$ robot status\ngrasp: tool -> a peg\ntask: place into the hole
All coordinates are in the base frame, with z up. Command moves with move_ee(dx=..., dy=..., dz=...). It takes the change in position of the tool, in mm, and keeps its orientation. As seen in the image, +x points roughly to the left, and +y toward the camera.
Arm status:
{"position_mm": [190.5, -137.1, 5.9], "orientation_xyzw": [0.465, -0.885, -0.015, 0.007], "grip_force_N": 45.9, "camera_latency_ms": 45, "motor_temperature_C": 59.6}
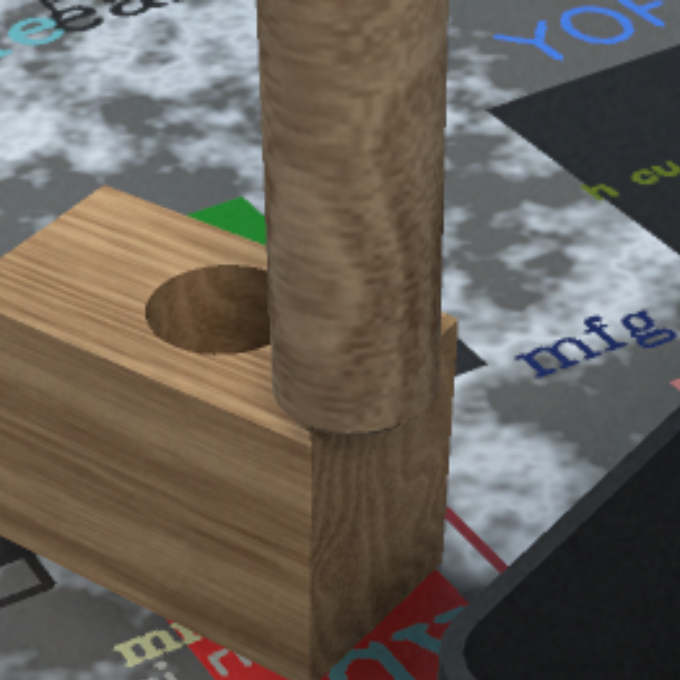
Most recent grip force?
45.9 N

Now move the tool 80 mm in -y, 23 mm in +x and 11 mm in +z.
move_ee(dx=23.0, dy=-80.0, dz=11.0)
